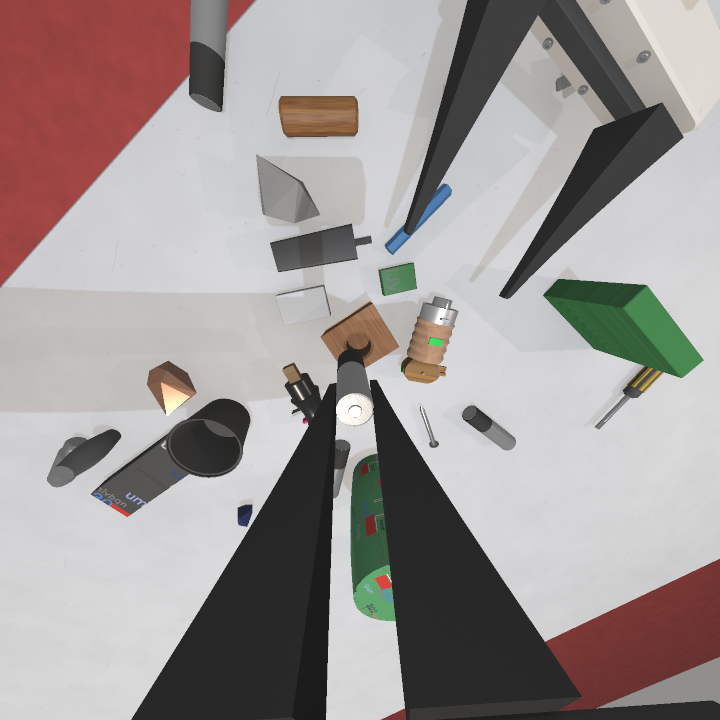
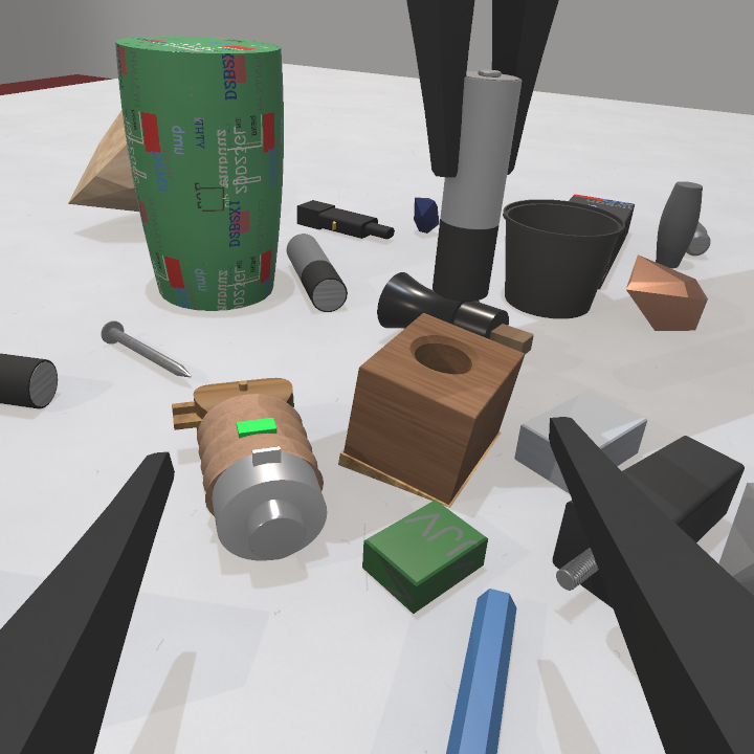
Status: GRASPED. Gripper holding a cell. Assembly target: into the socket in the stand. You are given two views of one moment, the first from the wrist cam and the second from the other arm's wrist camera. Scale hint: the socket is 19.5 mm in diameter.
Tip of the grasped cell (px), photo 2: (460, 290)
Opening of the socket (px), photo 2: (444, 353)
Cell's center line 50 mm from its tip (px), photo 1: (353, 395)

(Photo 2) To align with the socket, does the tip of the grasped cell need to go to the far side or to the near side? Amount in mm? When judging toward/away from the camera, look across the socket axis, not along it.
Near side, 9.5 mm

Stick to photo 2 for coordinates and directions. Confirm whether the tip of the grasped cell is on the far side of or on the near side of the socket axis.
Far side
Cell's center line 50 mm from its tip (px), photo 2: (481, 131)
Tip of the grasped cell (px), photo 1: (350, 361)
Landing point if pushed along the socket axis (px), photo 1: (351, 355)
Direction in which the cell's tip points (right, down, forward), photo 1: [-0.07, -0.35, 0.93]
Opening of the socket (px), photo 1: (358, 346)
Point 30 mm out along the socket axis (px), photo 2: (466, 272)
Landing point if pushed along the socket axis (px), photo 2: (447, 339)

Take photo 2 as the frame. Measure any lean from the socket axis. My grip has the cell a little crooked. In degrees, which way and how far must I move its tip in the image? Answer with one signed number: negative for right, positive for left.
6.4°

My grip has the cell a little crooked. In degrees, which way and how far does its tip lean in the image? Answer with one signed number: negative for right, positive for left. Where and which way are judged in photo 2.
-6.4°

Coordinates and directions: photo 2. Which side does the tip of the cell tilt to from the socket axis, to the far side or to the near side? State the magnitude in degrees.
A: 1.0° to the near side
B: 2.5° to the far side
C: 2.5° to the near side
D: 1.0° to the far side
C
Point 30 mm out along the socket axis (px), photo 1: (359, 354)

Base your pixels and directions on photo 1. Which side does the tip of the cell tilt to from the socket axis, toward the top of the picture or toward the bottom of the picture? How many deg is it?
Up, 6.1°

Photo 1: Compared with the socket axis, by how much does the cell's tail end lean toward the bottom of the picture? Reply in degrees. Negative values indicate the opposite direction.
6.1

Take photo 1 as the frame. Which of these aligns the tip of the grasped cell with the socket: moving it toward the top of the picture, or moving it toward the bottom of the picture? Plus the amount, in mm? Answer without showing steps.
Up, 7.5 mm
